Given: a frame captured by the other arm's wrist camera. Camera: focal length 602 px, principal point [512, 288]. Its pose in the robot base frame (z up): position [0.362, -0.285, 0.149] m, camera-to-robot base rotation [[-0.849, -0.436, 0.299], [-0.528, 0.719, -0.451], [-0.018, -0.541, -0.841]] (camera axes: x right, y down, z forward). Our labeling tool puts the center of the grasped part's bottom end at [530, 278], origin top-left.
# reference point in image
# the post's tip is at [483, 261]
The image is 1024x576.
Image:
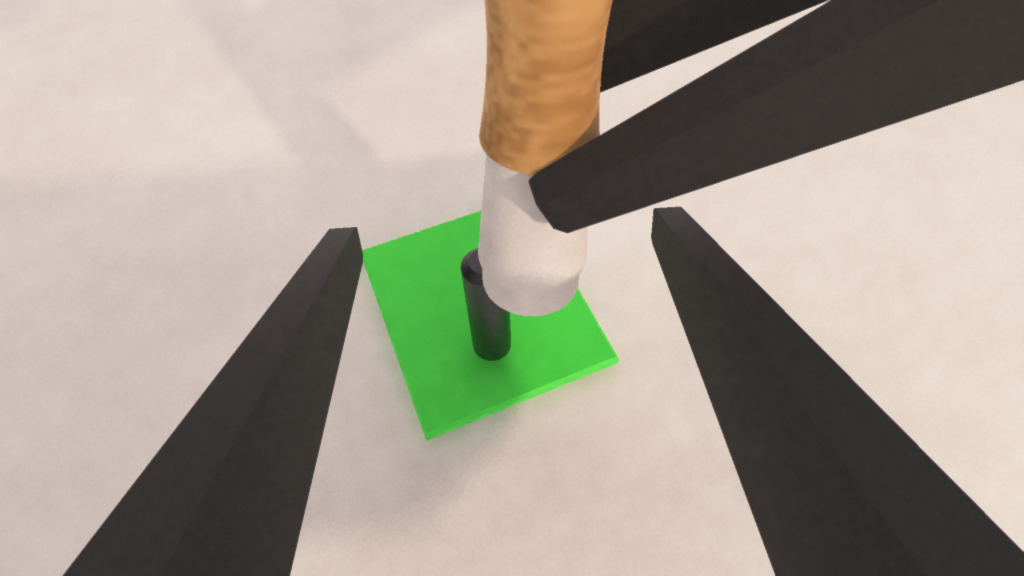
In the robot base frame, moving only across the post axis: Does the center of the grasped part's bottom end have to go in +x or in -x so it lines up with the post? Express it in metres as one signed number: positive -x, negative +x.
-0.0113
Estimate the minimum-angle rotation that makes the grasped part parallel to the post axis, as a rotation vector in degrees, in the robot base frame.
[-7, -2, 0]
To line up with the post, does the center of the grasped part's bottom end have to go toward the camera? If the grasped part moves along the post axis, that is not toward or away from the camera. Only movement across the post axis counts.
No
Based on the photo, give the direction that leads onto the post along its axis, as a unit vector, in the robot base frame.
[0.00, 0.00, -1.00]
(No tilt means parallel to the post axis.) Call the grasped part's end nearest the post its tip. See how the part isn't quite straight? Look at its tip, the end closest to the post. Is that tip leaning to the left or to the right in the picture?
Left
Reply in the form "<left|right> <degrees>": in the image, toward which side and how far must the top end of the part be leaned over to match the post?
left 2
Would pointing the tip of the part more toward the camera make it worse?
Yes
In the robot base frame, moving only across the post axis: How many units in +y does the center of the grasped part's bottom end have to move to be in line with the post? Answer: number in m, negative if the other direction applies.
0.0005
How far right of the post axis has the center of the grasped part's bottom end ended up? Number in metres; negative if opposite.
0.0097
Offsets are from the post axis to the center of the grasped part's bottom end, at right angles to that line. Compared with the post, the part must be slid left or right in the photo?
Left
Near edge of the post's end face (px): [484, 273]
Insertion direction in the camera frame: [0.02, 0.54, 0.84]
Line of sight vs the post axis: 36°
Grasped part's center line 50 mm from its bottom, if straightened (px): [533, 76]
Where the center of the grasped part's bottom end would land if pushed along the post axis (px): [530, 282]
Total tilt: 7°
